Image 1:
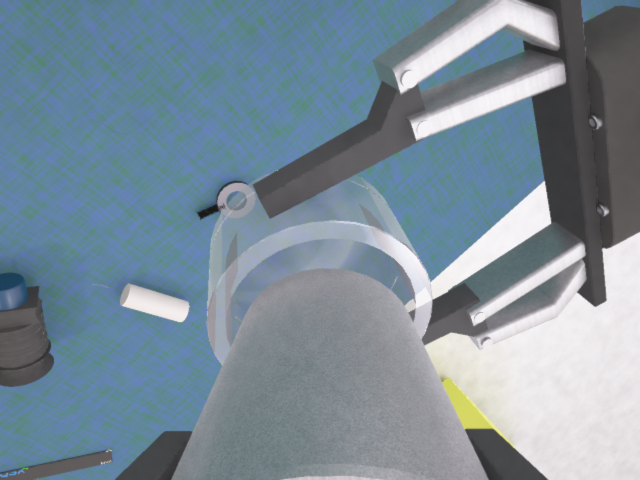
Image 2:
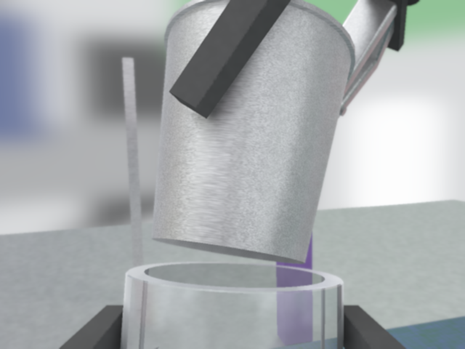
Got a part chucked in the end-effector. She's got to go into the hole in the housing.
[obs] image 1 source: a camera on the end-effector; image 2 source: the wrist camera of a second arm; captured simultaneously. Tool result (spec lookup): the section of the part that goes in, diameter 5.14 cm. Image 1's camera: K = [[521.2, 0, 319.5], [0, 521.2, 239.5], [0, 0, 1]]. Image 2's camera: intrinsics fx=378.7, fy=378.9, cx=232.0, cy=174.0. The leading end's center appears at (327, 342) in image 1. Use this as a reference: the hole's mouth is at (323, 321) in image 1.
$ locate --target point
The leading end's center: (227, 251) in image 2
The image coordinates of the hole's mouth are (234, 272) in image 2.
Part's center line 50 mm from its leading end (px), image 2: (249, 115)
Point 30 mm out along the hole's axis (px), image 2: (237, 182)
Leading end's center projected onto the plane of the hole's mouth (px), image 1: (323, 327)
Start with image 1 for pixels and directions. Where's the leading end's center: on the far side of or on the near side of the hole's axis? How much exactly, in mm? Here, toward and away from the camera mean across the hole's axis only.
Far side, 2.6 mm
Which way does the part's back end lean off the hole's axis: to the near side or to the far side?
Near side
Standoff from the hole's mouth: 6.7 mm
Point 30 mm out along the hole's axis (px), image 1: (341, 396)
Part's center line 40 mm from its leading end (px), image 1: (328, 453)
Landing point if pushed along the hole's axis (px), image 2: (226, 272)
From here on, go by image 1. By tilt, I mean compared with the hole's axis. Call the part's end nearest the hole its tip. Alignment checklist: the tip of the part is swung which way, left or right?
right
